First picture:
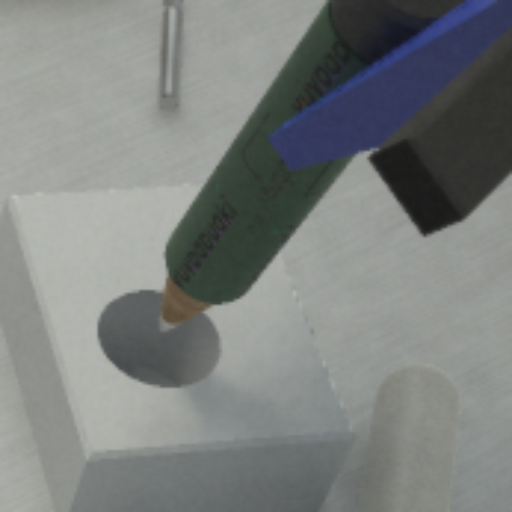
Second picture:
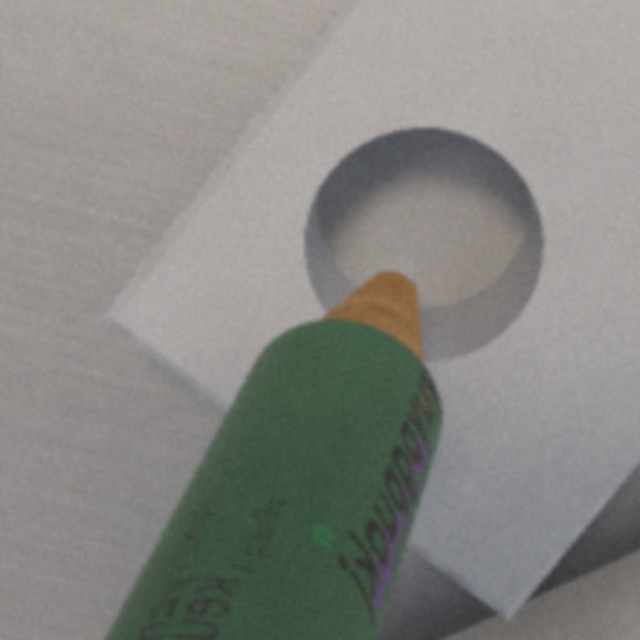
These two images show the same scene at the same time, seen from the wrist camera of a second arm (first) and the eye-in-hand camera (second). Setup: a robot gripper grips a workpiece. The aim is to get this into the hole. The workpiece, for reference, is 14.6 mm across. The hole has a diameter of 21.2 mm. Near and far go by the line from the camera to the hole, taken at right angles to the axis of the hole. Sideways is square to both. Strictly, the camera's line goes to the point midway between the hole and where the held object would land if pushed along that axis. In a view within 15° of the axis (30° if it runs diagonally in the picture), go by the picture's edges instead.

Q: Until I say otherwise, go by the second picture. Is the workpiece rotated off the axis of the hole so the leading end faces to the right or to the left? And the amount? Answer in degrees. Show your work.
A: Leading end at (405, 262)
50 mm back along its center line: (261, 603)
If it were straight, that would be at (399, 444)
The difference has a component of 140.8 px to the left
At about 16.85 px/mm, that's 140.8 / 16.85 = 8.4 mm
Its tail end leans asin(8.4 / 50) = 10° that way, so its leading end points to the right
=> Right, 10 degrees
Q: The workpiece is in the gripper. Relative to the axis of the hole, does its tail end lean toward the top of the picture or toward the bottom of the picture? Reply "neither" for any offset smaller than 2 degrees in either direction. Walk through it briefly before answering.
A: Leading end at (405, 262)
50 mm back along its center line: (261, 603)
If it were straight, that would be at (399, 444)
The difference has a component of 169.3 px toward the bottom of the picture
At about 16.13 px/mm, that's 169.3 / 16.13 = 10.5 mm
Its tail end leans asin(10.5 / 50) = 12° that way, so its leading end points toward the top of the picture
=> Down
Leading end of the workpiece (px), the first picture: (161, 328)
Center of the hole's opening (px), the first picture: (159, 338)
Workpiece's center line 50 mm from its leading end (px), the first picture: (262, 189)
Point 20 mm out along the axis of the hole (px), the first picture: (187, 260)
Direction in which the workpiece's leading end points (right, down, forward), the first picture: [-0.11, 0.40, 0.91]
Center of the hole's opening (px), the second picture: (423, 246)
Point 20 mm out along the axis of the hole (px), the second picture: (424, 298)
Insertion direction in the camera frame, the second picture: [0.00, -0.15, 0.99]
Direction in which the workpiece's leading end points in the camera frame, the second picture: [0.17, -0.35, 0.92]
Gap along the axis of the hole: 4.4 mm
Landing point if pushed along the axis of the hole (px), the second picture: (405, 251)
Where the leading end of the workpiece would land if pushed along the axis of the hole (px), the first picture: (156, 344)
